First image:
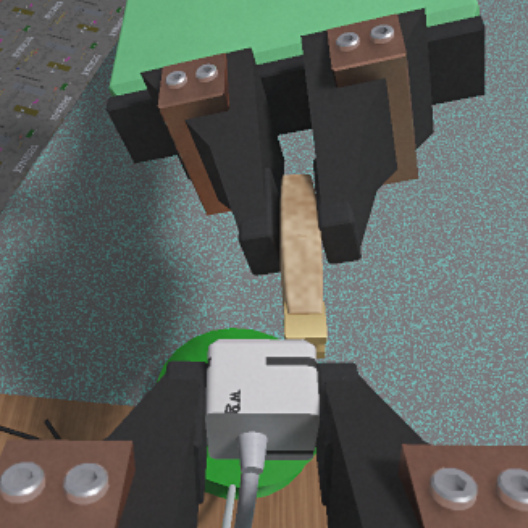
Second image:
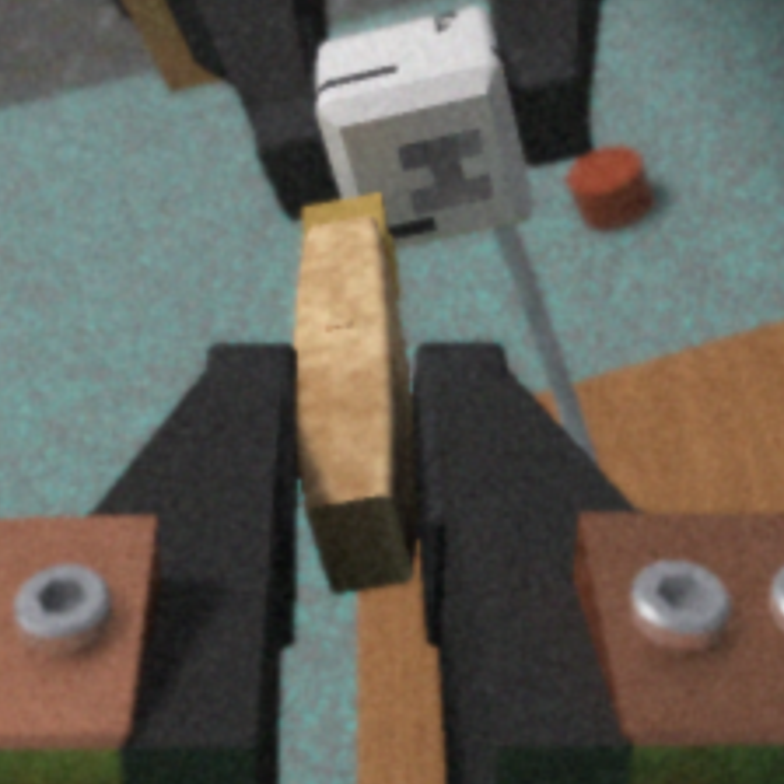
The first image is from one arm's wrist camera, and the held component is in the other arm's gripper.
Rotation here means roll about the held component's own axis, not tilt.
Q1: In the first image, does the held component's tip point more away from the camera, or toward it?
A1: toward
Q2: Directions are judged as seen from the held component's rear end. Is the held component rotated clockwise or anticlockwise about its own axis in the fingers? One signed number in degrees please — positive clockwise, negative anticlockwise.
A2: -13
